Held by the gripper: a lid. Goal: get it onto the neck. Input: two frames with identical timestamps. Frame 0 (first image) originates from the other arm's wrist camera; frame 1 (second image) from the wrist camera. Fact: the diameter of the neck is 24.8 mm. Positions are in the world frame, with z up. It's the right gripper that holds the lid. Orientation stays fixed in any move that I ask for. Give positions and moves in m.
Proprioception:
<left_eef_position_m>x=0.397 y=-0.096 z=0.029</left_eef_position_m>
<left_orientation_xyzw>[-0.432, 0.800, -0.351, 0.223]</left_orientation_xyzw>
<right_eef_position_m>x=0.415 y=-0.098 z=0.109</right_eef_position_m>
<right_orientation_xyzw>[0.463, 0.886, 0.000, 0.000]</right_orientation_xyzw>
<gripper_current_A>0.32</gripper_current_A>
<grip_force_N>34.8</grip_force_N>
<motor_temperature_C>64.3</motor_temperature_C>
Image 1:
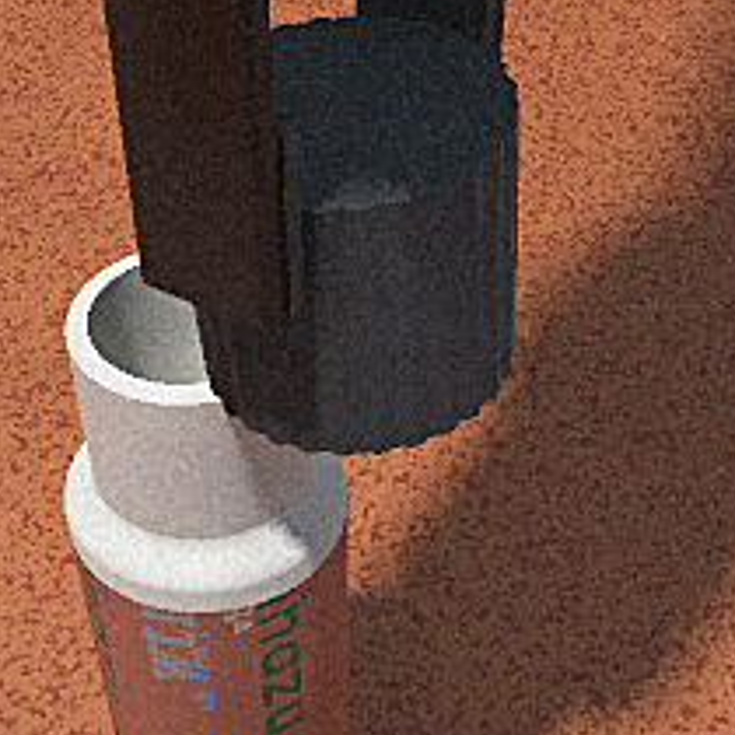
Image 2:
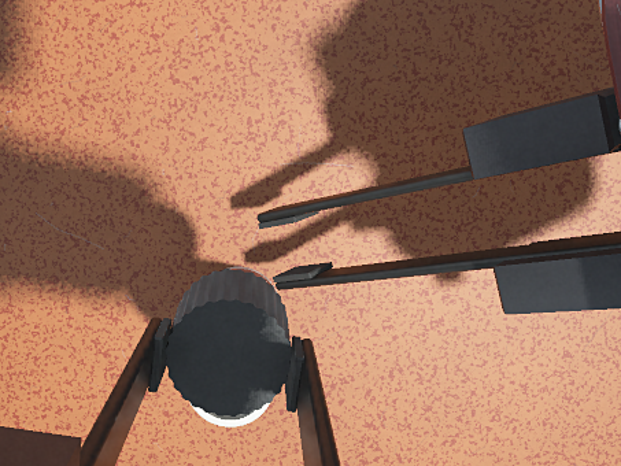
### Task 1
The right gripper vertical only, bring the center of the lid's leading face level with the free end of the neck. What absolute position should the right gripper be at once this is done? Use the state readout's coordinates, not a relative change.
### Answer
x=0.415 y=-0.098 z=0.106
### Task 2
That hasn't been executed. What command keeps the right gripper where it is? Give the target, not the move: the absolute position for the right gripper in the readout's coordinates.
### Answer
x=0.415 y=-0.098 z=0.109
